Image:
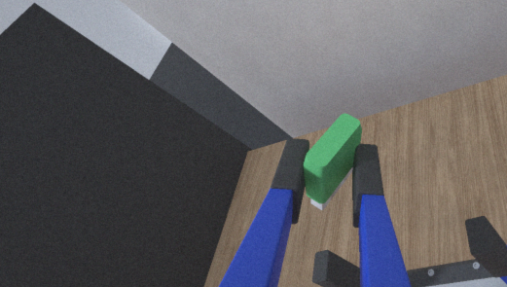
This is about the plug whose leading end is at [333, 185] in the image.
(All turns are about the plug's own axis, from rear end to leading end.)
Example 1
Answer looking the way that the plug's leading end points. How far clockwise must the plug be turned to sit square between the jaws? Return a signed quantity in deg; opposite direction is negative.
-31
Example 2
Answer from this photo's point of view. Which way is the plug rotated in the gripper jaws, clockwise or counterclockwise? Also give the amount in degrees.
31 degrees clockwise
